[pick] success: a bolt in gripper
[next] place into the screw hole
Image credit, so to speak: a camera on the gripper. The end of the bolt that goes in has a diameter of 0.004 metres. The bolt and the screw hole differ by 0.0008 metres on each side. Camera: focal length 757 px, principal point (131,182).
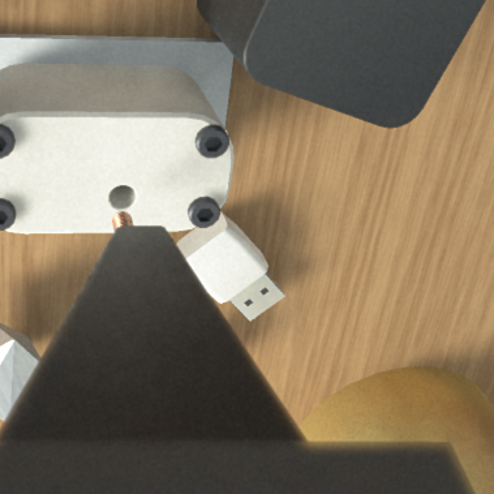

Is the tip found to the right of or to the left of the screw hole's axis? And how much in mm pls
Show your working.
Tip at (121,219), screw hole at (122,197)
Gap along the axis ≈ 7.1 mm
Pushed straight in, it lands at (117,202)
Its miss has a component of 5.9 px to the left
Scale that way ≈ 4.9 px/mm
Offset = 5.9 / 4.9 = 1.2 mm
Answer: 1.2 mm left
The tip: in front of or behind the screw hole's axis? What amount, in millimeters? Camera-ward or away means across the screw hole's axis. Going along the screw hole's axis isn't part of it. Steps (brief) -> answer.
Tip at (121,219), screw hole at (122,197)
Gap along the axis ≈ 7.1 mm
Pushed straight in, it lands at (117,202)
Its miss has a component of 3.4 px away from the viewer
Scale that way ≈ 4.28 px/mm
Offset = 3.4 / 4.28 = 0.8 mm
Answer: 0.8 mm behind
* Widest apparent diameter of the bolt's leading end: 20 px
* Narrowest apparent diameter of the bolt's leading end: 17 px
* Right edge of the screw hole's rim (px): (135,194)
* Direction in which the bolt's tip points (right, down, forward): [-0.12, -0.44, 0.89]
